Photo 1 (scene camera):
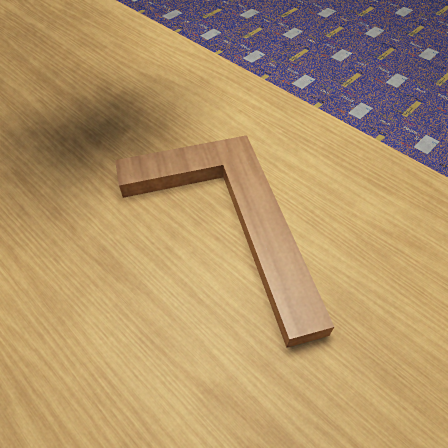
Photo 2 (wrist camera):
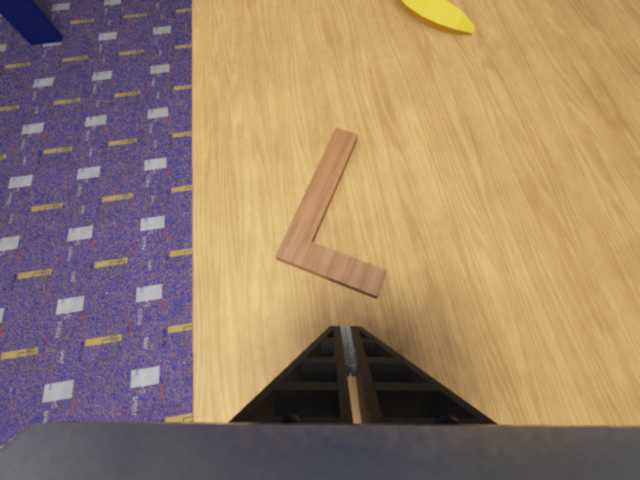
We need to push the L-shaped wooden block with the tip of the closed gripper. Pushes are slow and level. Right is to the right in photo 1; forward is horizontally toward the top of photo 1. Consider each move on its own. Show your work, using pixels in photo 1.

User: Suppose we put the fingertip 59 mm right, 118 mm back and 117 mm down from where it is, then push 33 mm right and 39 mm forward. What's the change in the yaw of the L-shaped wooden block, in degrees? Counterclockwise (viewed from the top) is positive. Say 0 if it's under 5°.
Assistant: Center of mass: (231, 205)
Path: (214, 250) to (265, 200)
Looking along the push, its line passes 15 mm right of the center of mass.
Pushing on the right turns it counterclockwise.
Answer: 19

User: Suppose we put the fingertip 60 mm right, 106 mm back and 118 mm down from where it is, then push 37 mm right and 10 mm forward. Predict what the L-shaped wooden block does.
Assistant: Center of mass: (231, 205)
Path: (217, 234) to (276, 221)
Looking along the push, its line passes 20 mm right of the center of mass.
Pushing on the right turns it counterclockwise.
Answer: It slides, and turns counterclockwise by about 10° (seen from above).

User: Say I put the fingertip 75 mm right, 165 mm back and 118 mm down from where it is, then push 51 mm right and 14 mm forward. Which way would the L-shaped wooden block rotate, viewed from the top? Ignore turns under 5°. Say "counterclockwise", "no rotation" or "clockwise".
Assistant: Center of mass: (231, 205)
Path: (244, 326) to (336, 302)
Looking along the push, its line passes 81 mm right of the center of mass.
Pushing on the right turns it counterclockwise.
Answer: counterclockwise
